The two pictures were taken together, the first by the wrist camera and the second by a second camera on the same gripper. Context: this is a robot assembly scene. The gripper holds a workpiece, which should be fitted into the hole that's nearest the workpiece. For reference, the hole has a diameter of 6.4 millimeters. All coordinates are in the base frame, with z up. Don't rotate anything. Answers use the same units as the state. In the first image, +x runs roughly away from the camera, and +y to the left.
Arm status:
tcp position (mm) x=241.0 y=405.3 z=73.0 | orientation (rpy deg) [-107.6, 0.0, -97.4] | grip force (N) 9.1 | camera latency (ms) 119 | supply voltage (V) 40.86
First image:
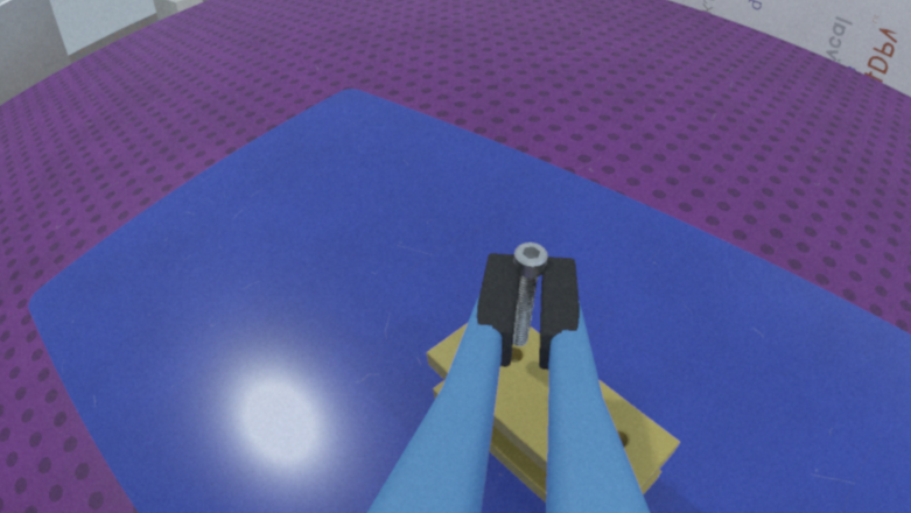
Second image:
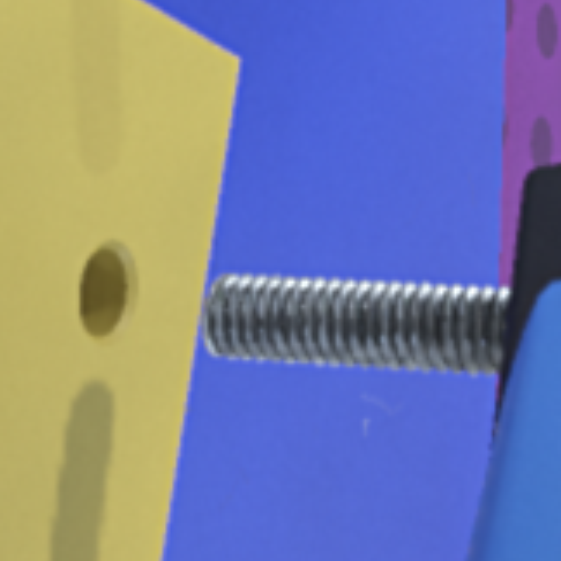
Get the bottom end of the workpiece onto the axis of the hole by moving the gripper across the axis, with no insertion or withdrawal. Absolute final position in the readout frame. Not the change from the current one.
x=242.0 y=406.6 z=73.0
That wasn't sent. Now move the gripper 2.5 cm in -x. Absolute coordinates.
x=216.0 y=405.3 z=73.0
